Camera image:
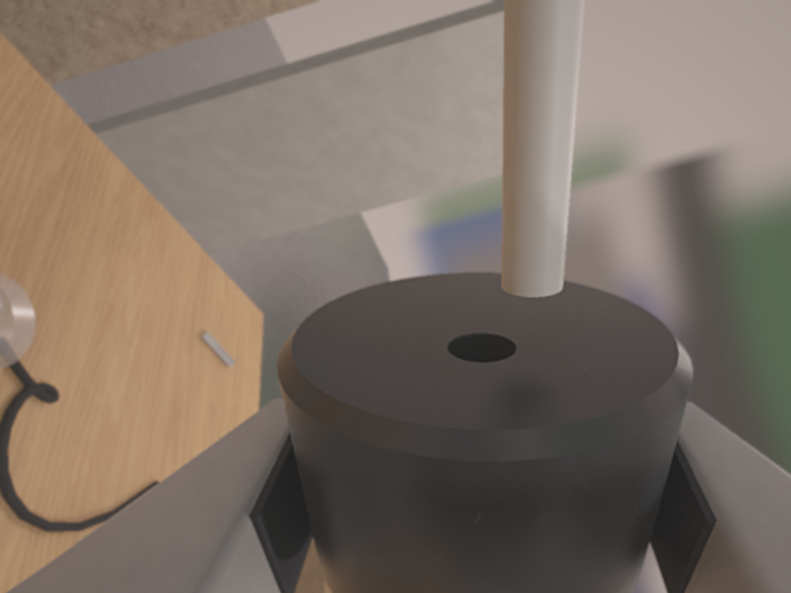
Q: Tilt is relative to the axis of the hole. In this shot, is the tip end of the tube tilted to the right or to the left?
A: It's tilted to the right.
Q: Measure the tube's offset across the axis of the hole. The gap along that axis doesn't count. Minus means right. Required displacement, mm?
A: 5.6 mm
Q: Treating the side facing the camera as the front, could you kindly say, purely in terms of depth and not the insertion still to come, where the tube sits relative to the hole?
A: Behind it
